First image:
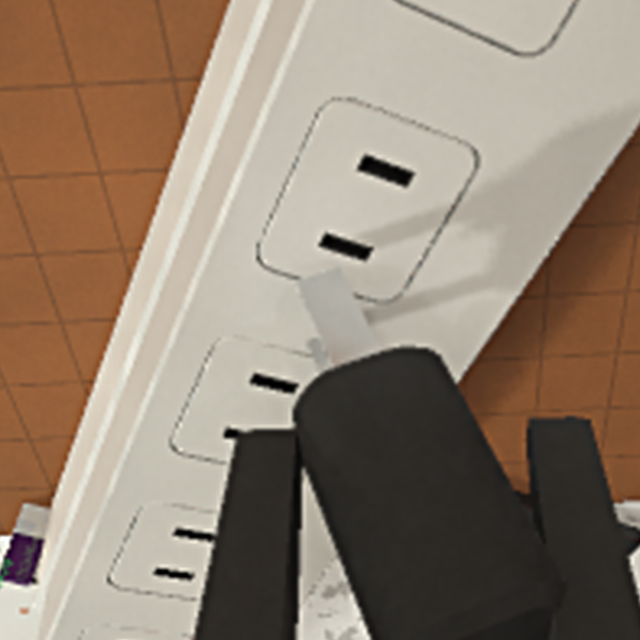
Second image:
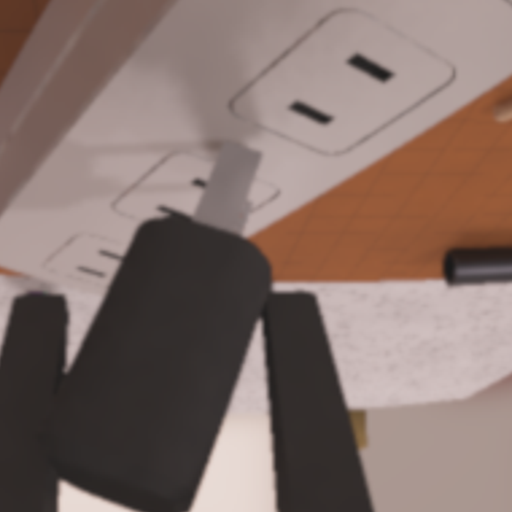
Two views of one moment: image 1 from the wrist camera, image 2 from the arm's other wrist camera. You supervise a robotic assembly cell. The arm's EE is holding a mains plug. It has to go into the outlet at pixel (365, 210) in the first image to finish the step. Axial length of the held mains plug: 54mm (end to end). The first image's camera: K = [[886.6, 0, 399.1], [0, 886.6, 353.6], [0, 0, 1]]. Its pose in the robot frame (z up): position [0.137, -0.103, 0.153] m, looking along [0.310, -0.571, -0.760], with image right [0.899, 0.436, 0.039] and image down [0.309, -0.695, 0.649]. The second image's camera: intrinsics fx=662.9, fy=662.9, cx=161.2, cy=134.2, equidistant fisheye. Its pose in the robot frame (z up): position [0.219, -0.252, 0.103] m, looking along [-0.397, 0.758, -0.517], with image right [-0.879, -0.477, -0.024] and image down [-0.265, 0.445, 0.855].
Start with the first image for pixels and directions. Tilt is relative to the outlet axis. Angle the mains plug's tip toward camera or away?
away
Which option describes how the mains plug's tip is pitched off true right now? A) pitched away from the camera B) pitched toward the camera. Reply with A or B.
B
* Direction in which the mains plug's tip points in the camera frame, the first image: [-0.37, -0.73, 0.58]
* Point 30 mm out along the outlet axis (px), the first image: x=392, y=366
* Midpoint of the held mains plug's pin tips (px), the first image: x=321, y=307
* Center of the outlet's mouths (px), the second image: x=192, y=200
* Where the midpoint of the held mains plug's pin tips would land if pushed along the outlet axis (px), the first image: x=321, y=298
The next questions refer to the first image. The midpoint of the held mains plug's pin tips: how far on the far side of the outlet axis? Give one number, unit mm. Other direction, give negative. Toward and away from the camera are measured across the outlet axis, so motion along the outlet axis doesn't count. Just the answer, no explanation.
13.9
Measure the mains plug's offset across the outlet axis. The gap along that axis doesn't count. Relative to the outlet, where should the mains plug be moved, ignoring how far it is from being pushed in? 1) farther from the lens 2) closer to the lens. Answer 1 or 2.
2
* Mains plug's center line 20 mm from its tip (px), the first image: x=372, y=416
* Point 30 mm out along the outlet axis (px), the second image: x=176, y=361
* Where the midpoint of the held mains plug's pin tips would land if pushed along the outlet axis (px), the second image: x=240, y=164
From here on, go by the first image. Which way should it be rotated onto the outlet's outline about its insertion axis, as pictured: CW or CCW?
CW
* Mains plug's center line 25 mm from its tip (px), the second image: x=189, y=303
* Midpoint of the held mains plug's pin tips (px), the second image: x=239, y=174
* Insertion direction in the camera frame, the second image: [0.11, -0.83, 0.55]
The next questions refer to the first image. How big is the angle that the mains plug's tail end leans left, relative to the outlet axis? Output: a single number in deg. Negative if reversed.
-14
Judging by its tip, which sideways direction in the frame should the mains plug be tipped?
Right
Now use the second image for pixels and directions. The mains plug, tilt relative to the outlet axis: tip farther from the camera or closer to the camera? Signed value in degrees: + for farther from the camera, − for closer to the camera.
9
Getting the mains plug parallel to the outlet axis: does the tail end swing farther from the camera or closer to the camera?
Farther
